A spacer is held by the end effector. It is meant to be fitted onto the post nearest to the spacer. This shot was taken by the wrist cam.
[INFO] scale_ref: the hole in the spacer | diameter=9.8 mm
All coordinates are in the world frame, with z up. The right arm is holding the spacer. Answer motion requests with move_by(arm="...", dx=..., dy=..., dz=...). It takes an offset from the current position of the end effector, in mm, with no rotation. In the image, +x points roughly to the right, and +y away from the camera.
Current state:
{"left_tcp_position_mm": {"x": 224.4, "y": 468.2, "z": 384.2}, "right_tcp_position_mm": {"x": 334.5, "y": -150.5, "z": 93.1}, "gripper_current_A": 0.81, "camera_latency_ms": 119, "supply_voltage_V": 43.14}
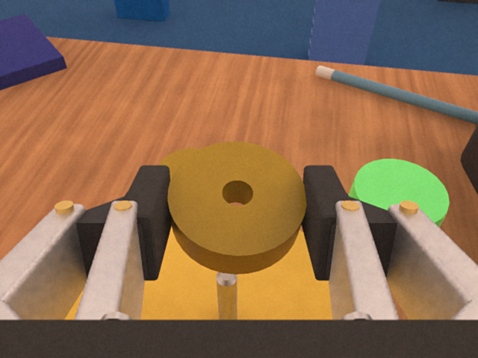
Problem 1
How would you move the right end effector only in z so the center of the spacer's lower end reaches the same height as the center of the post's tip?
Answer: move_by(arm="right", dx=0.0, dy=0.0, dz=-39.2)
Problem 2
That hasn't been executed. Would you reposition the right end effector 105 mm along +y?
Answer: move_by(arm="right", dx=0.0, dy=105.0, dz=0.0)
